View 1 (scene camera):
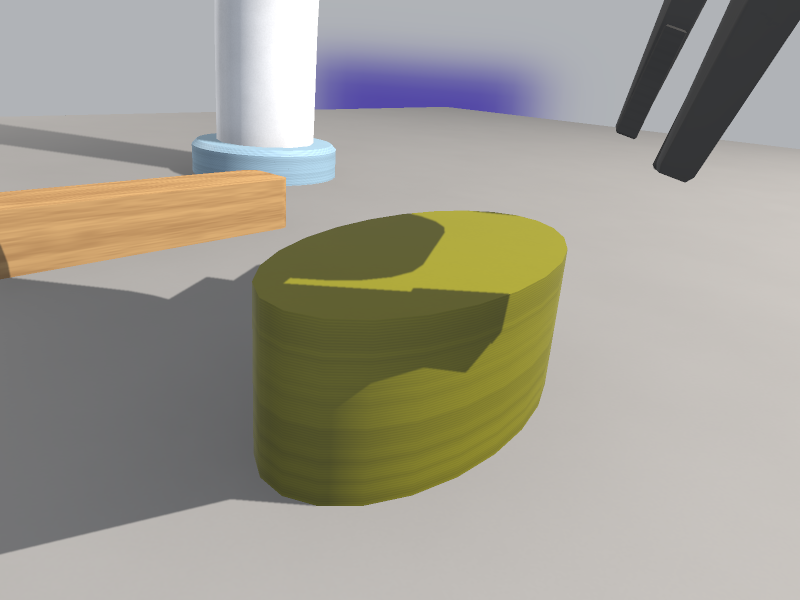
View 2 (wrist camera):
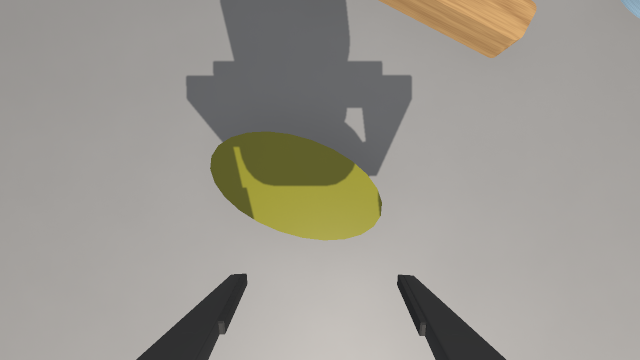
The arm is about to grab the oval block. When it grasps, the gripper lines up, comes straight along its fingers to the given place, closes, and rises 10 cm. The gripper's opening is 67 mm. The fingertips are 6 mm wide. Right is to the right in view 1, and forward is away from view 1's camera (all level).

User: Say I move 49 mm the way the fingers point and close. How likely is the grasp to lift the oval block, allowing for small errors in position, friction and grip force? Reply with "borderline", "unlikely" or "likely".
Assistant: unlikely
